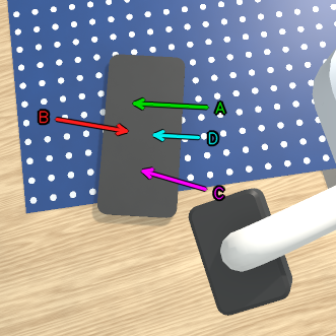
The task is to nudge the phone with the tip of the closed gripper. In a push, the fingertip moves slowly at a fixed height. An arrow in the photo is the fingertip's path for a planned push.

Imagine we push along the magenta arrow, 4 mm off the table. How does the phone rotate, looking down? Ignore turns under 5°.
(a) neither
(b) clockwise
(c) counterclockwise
b
